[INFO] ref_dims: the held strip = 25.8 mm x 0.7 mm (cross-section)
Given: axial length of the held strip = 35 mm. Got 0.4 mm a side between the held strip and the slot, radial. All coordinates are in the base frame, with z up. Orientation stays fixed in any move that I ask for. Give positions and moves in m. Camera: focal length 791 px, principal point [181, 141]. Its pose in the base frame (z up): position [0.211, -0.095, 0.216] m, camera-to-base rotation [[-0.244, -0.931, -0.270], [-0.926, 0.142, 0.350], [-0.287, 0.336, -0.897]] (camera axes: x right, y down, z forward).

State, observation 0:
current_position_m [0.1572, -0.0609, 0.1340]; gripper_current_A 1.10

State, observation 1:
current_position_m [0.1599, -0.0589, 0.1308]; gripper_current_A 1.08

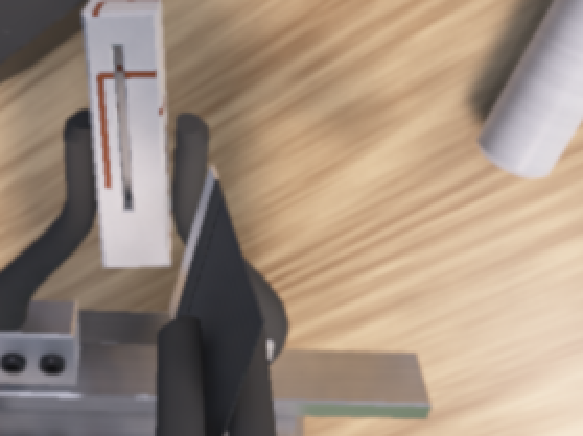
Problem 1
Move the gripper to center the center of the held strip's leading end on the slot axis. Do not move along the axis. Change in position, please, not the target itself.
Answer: [0.0174, 0.0058, 0.0029]
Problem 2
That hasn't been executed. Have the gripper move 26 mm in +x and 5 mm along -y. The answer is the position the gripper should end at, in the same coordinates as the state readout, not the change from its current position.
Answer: [0.1859, -0.0639, 0.1308]
